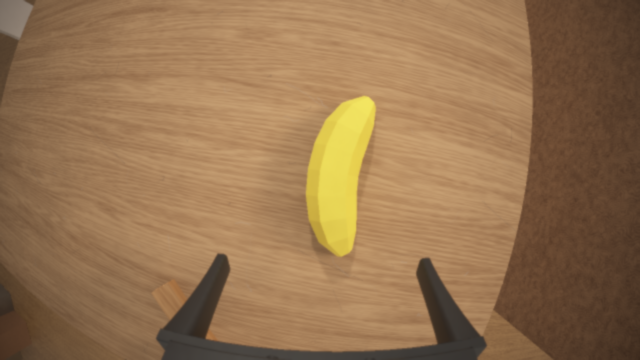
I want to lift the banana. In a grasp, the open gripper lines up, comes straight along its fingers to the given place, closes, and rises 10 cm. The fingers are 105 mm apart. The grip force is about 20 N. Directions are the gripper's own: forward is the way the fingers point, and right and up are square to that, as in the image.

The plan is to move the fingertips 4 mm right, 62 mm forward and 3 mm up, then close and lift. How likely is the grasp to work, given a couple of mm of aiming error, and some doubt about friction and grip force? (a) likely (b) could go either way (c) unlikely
a

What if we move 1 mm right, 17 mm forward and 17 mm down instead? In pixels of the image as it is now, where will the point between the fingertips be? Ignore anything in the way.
[324, 268]

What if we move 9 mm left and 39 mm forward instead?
[310, 225]

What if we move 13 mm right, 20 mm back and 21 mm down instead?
[345, 321]

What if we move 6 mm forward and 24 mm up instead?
[324, 225]
